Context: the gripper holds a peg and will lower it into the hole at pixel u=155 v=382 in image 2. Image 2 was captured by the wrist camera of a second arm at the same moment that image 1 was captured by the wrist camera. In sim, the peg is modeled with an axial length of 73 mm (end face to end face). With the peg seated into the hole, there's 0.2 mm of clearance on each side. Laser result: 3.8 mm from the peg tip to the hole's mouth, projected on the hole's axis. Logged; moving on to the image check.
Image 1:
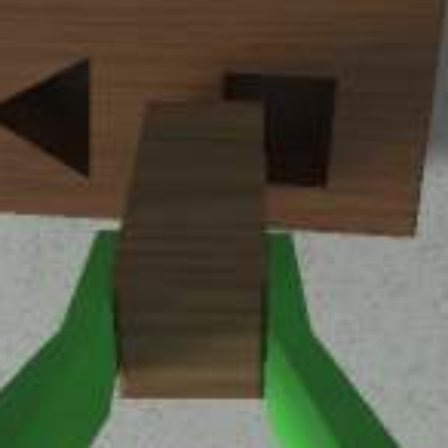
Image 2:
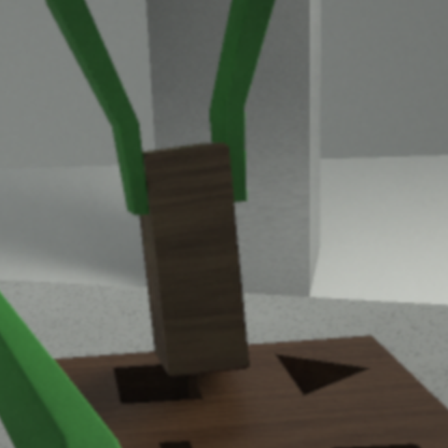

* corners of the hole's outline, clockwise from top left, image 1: (222, 71), (337, 78), (327, 188), (217, 181)
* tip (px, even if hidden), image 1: (206, 151)
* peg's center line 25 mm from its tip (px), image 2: (192, 290)
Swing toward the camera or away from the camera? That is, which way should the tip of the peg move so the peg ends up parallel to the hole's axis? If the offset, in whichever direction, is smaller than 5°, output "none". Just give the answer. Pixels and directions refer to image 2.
away
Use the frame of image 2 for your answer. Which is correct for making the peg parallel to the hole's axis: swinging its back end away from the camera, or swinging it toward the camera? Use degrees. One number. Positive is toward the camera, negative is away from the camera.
9
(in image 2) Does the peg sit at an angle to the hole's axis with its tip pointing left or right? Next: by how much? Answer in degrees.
right, 3°
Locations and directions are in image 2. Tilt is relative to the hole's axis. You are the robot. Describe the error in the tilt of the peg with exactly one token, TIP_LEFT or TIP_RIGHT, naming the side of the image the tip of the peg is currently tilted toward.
TIP_RIGHT
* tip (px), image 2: (199, 362)
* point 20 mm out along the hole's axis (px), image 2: (151, 328)
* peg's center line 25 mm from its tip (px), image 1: (201, 204)
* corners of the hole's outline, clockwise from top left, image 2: (112, 367), (187, 362), (203, 399), (120, 404)
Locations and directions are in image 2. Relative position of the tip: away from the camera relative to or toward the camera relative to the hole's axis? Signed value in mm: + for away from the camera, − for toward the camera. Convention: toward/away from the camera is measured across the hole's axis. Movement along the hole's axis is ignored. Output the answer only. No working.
7.0
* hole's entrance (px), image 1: (275, 131)
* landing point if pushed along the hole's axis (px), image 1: (206, 146)
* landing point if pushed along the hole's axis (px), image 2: (200, 372)
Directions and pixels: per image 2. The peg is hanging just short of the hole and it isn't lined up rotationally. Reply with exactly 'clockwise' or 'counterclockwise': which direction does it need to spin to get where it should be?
clockwise
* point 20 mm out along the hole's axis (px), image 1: (276, 156)
